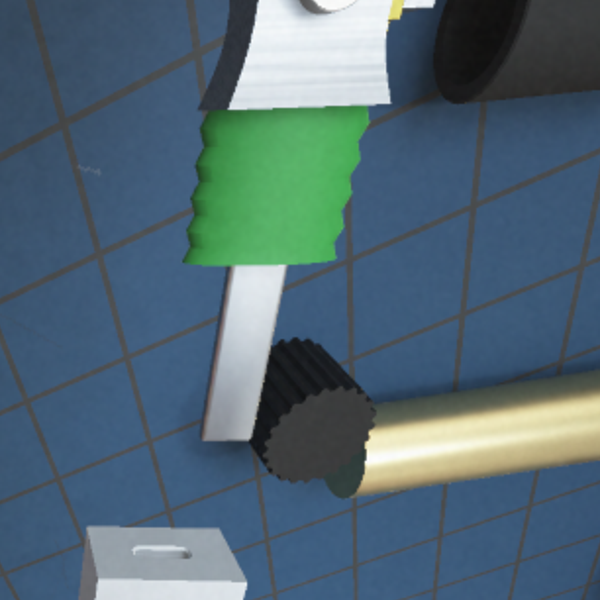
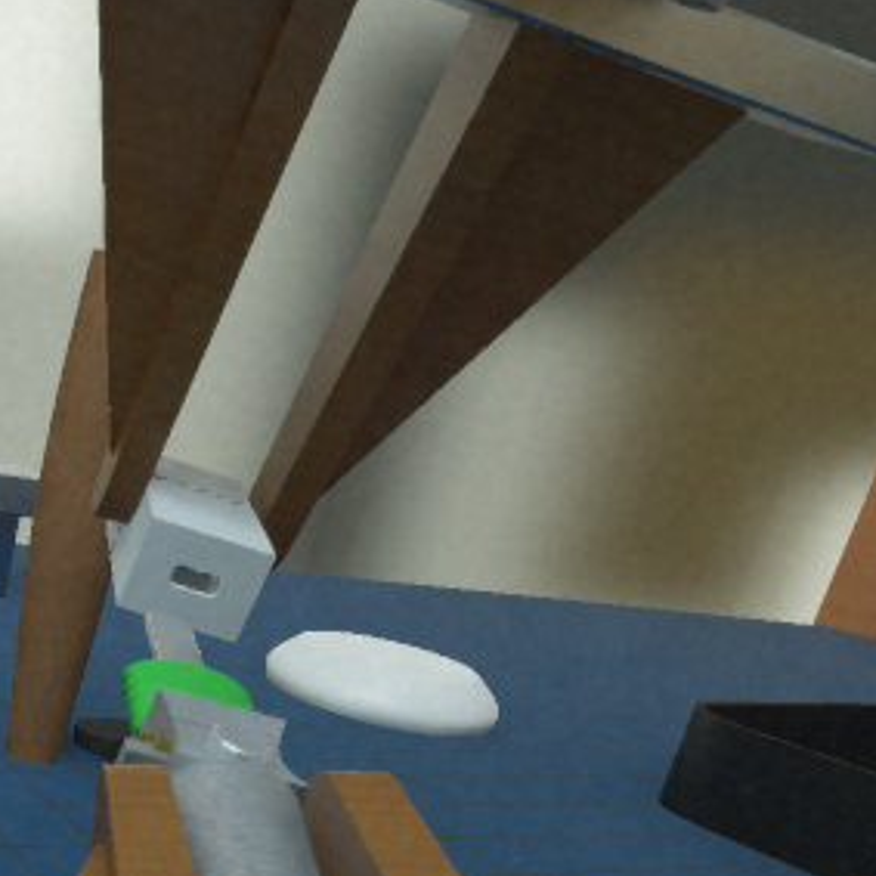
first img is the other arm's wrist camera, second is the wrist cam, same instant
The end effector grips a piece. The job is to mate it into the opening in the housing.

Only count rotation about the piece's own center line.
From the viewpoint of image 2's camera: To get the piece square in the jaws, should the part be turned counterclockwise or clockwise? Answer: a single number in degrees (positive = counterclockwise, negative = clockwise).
15

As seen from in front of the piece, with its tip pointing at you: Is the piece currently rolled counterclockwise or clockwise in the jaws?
Counterclockwise

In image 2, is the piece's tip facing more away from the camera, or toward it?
Away

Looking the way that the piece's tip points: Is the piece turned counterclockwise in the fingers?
No
